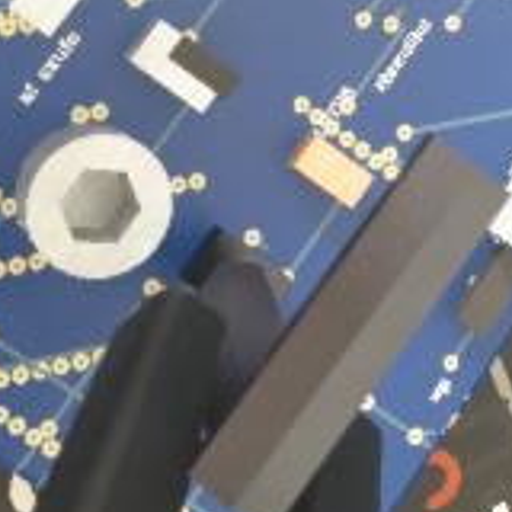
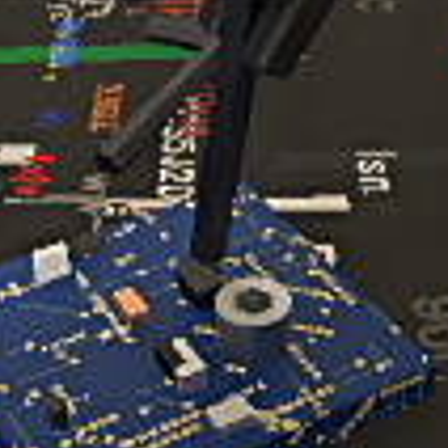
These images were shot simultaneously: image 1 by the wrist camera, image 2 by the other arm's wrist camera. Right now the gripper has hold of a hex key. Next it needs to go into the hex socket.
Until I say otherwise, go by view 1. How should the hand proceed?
Tilt the hex key's rear end 11° to the right and 3° toward the bottom of the picture, pivoting on its leading end. Move the hex key 14.4 mm to the left and 10.4 mm toward the top of the picture. Then guide it straight in.
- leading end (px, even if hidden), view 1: (236, 295)
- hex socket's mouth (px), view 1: (100, 206)
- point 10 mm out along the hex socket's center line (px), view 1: (115, 221)
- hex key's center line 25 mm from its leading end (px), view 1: (244, 335)
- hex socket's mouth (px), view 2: (253, 301)
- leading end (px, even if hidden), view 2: (207, 252)
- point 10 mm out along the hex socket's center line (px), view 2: (252, 261)
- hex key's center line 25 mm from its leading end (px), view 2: (222, 161)
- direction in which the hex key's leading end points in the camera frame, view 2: [-0.13, 0.71, 0.70]
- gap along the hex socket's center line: 0.8 mm
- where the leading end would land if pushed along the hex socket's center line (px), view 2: (207, 255)
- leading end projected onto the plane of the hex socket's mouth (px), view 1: (234, 294)
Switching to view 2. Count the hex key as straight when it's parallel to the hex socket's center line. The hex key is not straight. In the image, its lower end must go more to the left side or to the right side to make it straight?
right
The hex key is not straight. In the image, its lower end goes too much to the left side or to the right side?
left
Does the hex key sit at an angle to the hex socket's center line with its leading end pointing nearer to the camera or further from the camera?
further
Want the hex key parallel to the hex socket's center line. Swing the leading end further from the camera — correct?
no
